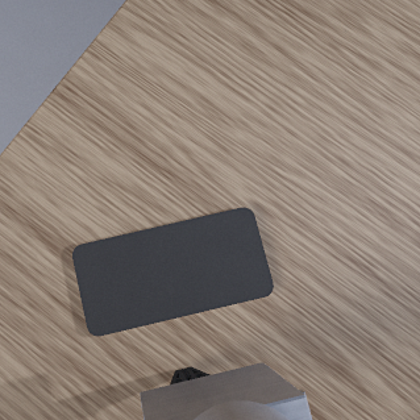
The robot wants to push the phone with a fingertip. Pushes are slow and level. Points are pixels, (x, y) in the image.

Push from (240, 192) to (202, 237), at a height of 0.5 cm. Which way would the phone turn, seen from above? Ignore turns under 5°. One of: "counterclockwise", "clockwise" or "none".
clockwise
